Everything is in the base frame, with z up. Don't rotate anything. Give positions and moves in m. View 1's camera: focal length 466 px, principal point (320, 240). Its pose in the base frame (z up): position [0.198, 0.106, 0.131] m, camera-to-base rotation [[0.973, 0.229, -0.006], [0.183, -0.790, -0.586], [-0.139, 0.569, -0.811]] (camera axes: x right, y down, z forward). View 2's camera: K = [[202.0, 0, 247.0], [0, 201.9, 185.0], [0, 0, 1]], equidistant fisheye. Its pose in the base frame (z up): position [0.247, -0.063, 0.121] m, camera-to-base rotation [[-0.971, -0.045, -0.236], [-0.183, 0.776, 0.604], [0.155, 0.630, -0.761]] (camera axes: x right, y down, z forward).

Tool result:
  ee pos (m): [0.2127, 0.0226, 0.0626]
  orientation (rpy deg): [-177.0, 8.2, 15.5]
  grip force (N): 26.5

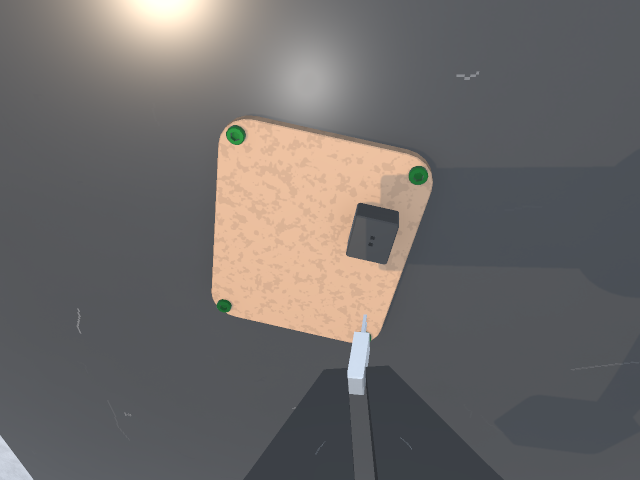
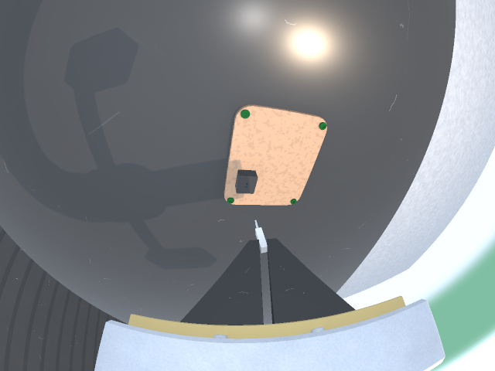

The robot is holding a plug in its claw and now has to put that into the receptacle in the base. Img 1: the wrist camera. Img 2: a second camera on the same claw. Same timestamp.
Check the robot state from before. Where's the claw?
[0.2127, 0.0226, 0.0626]

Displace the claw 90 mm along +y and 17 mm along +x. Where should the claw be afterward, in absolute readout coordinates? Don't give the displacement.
[0.2297, 0.1126, 0.0626]

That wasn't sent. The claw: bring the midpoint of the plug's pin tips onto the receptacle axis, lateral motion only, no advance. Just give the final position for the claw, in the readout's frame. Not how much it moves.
[0.2126, 0.0226, 0.0626]
